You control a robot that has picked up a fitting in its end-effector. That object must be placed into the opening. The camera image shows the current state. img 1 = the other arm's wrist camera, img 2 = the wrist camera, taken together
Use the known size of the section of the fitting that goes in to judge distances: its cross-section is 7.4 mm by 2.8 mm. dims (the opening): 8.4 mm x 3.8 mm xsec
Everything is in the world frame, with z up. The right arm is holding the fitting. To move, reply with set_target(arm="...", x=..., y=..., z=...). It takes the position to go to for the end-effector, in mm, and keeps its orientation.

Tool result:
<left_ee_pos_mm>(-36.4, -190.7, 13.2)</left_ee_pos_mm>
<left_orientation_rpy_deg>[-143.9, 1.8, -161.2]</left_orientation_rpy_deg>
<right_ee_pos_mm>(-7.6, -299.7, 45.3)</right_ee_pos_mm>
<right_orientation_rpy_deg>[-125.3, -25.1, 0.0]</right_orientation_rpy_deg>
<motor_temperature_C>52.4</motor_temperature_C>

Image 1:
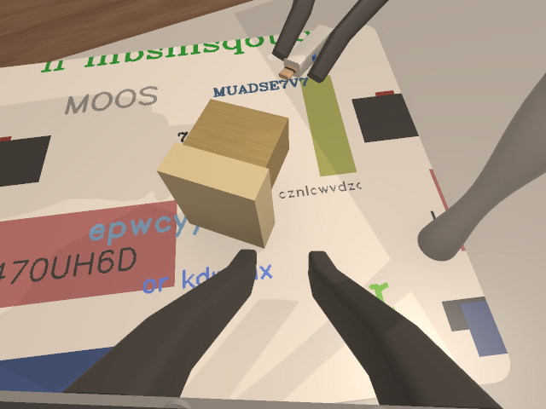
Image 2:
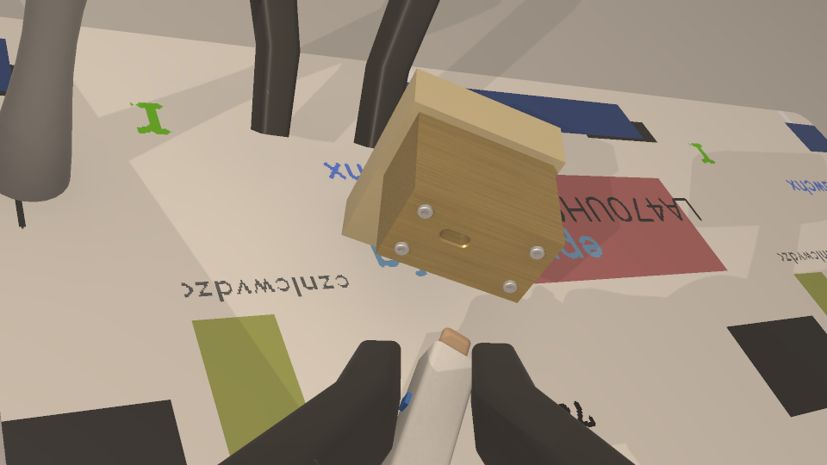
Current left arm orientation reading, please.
[-143.9, 1.8, -161.2]
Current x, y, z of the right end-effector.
(-7.6, -299.7, 45.3)
